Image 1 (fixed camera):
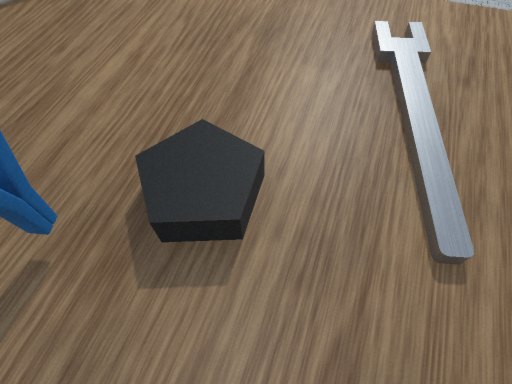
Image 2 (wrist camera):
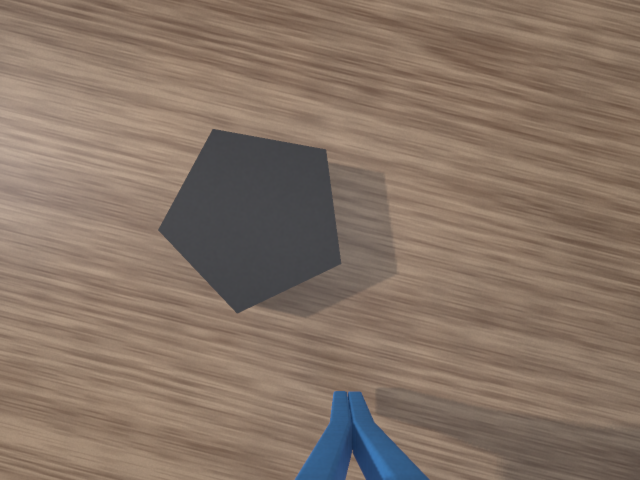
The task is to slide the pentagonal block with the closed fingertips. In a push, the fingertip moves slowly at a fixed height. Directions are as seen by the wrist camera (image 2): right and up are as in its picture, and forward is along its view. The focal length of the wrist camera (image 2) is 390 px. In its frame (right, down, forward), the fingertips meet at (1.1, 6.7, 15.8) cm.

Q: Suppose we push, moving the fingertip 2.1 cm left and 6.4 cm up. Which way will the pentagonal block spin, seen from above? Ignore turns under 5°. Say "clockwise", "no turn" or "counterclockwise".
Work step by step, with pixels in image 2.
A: The push goes from (347, 406) to (296, 248).
In image 2, it goes mostly up.
The center of mass is at (259, 218).
The push's line passes right of the center of mass.
Pushing up, right of the center of mass, turns it counterclockwise.
Answer: counterclockwise

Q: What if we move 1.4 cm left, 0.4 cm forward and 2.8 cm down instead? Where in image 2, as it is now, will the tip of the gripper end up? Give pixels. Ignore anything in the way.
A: (312, 470)

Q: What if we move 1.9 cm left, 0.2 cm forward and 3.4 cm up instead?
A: (299, 321)
